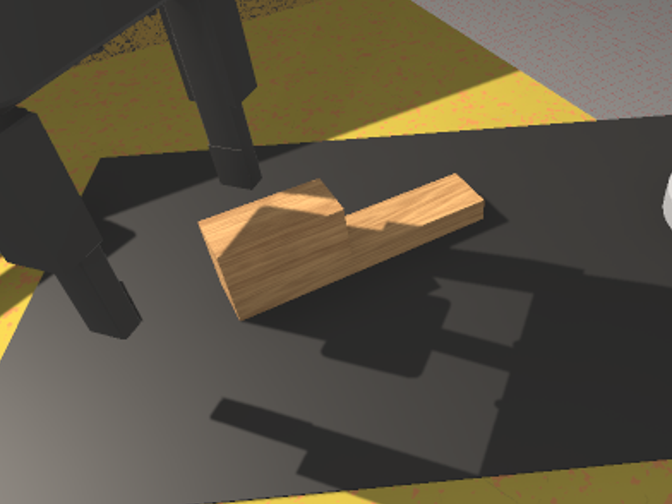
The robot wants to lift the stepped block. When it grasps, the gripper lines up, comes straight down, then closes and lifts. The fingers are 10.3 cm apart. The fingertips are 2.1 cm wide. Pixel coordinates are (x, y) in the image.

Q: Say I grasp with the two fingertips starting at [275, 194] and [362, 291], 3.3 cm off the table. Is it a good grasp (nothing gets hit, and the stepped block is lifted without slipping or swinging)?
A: Yes
